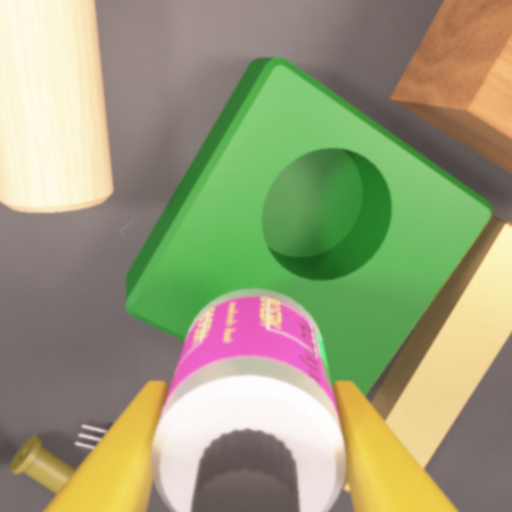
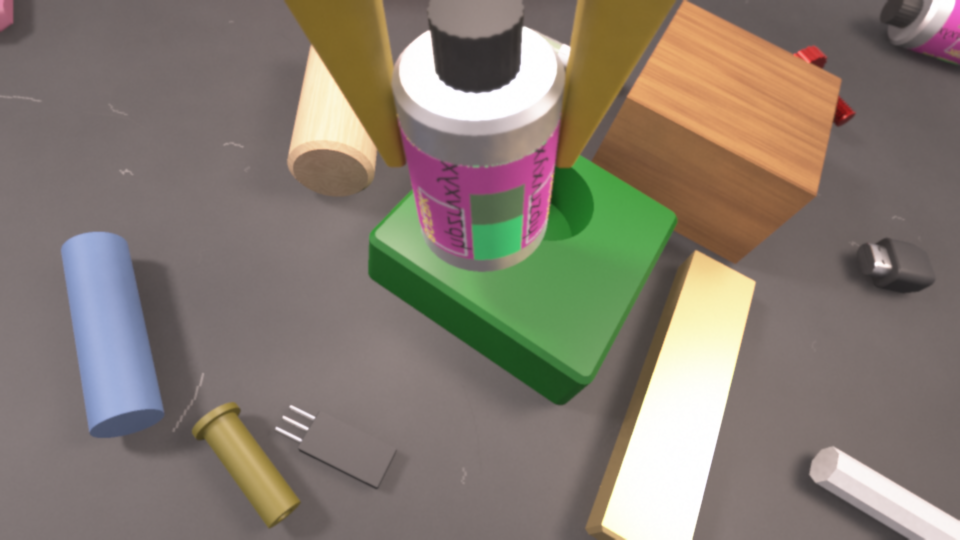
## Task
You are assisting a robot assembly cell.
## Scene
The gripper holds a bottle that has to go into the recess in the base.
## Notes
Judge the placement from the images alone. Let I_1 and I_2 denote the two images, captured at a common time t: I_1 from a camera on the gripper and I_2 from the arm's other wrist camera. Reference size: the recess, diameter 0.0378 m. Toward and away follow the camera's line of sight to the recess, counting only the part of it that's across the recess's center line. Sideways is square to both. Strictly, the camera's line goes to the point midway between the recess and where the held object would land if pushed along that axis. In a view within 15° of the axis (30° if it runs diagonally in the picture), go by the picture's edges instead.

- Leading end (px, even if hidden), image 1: (254, 350)
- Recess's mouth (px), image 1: (328, 216)
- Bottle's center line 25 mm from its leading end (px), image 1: (251, 398)
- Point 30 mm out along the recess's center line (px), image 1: (368, 247)
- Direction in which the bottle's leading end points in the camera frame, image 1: [0.03, -0.31, 0.95]
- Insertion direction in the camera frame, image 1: [-0.19, -0.34, 0.92]
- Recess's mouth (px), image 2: (542, 195)
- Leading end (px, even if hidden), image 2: (483, 222)
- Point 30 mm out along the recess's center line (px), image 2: (571, 134)
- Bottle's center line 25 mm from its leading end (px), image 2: (481, 159)
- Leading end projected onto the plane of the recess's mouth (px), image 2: (470, 259)
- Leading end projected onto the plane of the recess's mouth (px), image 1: (240, 319)
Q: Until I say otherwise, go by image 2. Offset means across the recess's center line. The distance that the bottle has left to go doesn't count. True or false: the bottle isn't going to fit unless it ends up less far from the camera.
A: False
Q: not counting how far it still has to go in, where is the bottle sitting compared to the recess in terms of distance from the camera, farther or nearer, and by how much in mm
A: nearer, 36.0 mm
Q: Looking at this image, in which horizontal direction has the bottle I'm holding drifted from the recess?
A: To the left.
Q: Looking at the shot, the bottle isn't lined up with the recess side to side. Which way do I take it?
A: Right
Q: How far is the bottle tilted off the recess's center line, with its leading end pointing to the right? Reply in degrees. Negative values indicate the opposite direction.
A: 13
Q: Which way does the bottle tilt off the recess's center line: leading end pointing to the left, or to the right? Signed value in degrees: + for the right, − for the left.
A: 13
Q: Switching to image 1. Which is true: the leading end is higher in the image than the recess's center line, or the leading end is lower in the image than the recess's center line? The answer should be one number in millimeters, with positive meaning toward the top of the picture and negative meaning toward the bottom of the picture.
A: -29.1
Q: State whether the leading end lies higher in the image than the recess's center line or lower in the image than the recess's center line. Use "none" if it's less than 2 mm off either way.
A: Lower
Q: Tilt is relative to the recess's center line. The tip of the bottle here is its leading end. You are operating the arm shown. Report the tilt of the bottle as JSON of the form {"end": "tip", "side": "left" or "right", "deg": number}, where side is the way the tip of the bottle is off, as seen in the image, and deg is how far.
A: {"end": "tip", "side": "right", "deg": 13}
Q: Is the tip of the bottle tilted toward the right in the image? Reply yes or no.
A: yes
